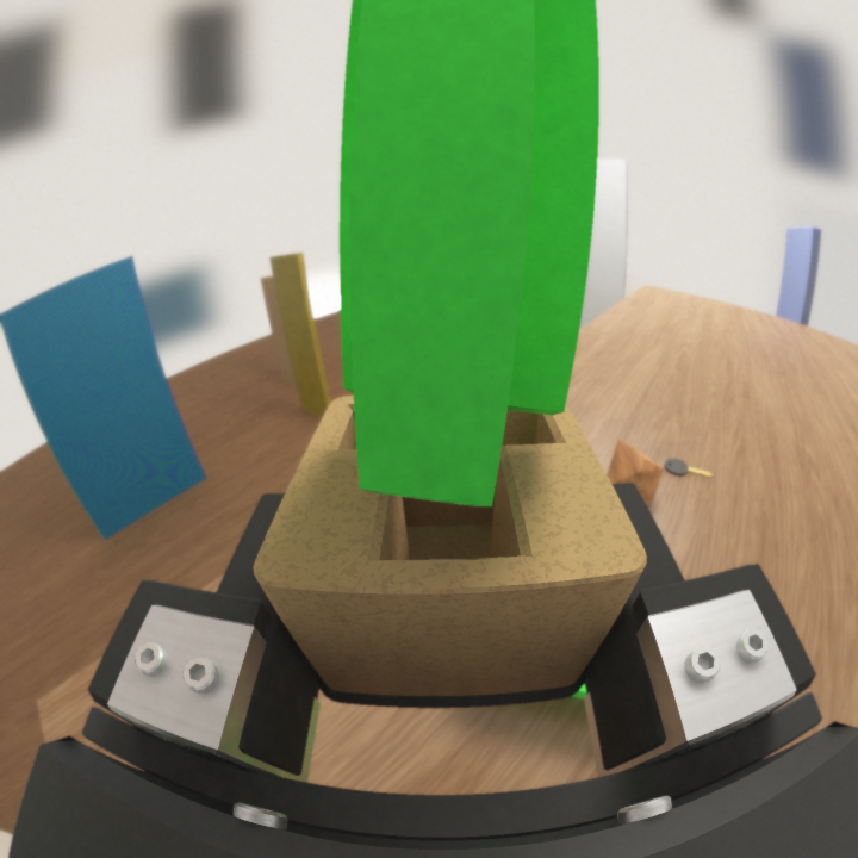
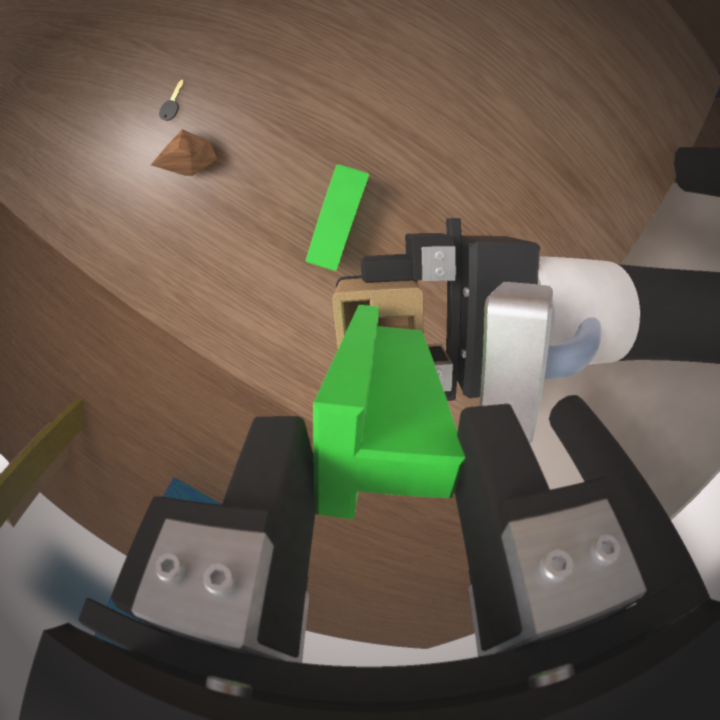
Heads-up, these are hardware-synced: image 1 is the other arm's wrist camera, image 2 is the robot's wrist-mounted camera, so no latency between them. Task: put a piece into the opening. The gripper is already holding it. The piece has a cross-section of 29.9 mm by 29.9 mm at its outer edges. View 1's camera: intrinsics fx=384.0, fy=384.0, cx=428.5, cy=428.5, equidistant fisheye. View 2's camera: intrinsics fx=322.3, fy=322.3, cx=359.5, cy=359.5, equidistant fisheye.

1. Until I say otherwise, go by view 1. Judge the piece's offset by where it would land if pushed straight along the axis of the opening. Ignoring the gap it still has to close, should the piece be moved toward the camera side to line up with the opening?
No
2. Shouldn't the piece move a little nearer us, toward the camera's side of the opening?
No
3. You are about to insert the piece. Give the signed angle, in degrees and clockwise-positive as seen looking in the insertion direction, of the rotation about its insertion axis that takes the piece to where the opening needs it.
-8°
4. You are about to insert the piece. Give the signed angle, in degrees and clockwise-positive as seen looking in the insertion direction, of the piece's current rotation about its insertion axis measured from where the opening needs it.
+8°
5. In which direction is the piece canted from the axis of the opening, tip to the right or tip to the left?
Left
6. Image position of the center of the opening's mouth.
(447, 459)
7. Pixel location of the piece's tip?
(445, 427)
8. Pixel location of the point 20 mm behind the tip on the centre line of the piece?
(456, 254)
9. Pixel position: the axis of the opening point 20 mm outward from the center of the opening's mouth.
(442, 315)
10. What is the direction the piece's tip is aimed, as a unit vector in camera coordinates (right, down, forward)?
[-0.04, 0.88, 0.48]
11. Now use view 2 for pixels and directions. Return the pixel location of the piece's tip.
(388, 338)
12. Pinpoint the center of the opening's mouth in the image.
(380, 333)
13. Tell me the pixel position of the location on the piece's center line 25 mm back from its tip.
(388, 356)
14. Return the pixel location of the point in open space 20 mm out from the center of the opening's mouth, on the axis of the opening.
(381, 349)
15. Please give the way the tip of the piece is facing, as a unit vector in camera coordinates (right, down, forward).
[0.08, -0.35, 0.93]
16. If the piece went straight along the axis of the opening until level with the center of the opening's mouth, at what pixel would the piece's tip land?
(387, 332)
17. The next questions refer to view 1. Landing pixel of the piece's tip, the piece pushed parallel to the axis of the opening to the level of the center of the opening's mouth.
(447, 476)
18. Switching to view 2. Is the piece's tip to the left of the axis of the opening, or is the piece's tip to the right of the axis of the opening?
Right
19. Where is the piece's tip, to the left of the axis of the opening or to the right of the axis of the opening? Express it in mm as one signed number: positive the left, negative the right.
-4
